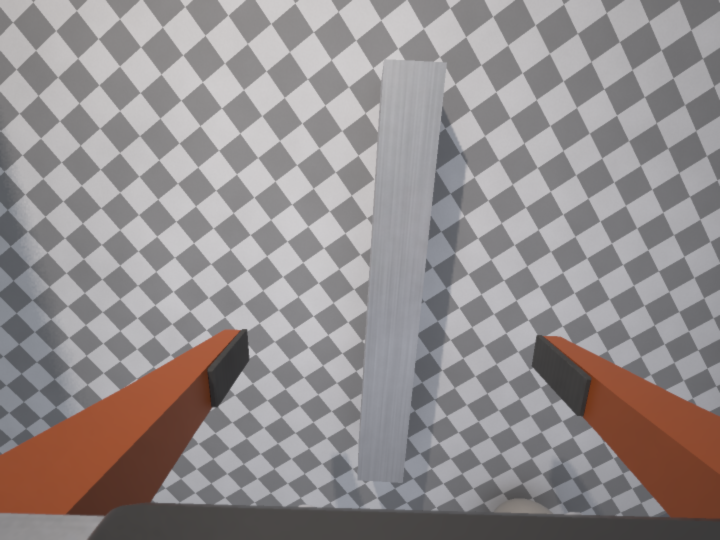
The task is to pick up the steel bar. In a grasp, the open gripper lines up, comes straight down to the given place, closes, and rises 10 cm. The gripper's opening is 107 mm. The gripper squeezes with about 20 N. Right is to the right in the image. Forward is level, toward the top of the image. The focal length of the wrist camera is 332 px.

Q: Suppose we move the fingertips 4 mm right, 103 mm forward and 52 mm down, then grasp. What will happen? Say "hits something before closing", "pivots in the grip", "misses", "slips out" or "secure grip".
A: pivots in the grip

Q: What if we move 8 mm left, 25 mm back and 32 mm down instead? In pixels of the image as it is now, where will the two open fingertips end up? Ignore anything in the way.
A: [259, 360] and [479, 365]

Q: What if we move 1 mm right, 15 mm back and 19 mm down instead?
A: [267, 356] and [509, 361]

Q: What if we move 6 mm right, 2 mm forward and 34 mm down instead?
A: [286, 308] and [512, 312]

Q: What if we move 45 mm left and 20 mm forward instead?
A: [123, 294] and [416, 299]
